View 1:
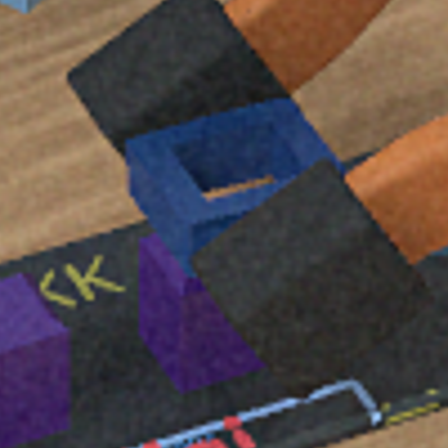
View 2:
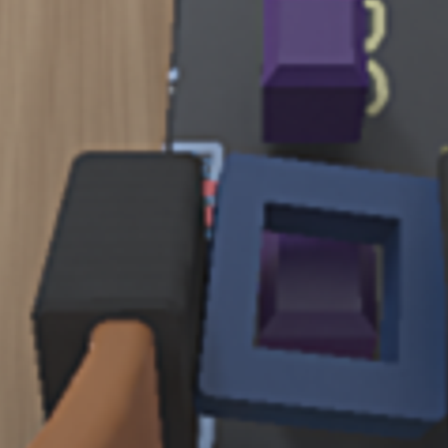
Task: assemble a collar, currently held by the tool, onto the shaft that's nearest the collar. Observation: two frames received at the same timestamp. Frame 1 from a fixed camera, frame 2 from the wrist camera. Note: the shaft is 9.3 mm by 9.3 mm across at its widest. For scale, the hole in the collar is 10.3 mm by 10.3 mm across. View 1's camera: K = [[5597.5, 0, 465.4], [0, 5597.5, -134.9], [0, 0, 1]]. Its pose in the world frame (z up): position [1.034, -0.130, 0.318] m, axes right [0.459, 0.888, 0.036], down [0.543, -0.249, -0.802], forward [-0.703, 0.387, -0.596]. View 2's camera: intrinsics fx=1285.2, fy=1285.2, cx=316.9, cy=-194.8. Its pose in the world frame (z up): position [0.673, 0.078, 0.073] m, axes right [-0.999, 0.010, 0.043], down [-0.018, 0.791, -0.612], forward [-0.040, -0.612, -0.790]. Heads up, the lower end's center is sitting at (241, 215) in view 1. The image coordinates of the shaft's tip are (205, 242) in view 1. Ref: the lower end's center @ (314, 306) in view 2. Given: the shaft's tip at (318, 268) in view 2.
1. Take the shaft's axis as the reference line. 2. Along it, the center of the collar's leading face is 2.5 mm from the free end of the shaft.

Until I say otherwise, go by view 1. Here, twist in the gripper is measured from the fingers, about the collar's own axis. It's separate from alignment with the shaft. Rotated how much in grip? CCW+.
-4°

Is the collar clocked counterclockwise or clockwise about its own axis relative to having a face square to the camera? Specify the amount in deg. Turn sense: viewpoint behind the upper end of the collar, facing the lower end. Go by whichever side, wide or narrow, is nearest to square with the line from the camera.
20° counterclockwise

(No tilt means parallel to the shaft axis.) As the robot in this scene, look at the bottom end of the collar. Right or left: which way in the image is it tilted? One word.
right

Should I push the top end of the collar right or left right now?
Right

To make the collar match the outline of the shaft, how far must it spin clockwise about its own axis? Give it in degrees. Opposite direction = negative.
-4

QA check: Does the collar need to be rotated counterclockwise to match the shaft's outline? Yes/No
Yes

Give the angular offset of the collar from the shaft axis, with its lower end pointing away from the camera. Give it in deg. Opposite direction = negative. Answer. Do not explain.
-7

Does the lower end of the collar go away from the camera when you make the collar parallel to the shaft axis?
yes

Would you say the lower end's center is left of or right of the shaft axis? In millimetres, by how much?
3.4 mm right

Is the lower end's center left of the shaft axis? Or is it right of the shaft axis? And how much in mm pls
3.4 mm right

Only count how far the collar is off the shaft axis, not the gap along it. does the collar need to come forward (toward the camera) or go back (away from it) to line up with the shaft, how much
forward, 1.1 mm

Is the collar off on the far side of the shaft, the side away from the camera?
Yes
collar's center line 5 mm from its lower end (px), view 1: (239, 170)
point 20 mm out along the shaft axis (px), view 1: (206, 78)
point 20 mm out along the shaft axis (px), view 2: (331, 170)
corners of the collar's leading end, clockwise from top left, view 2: (214, 182), (425, 209), (423, 441), (188, 416)
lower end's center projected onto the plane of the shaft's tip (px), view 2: (312, 316)
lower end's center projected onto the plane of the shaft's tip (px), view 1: (241, 235)
